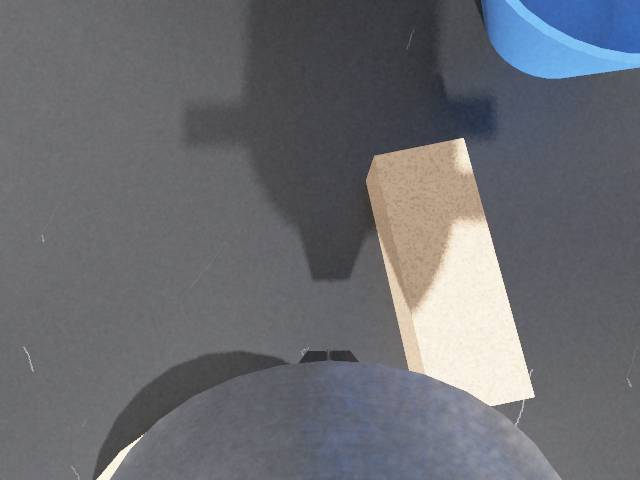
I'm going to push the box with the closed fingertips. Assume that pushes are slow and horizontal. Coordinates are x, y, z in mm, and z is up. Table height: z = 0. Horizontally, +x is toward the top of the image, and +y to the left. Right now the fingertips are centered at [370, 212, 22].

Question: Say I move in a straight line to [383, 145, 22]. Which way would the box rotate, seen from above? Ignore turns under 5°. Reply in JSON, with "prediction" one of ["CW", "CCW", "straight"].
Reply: {"prediction": "CCW"}

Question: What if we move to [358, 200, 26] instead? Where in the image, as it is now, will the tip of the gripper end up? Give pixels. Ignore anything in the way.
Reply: [365, 395]

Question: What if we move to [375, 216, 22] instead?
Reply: [318, 343]

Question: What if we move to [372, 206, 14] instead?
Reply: [345, 346]
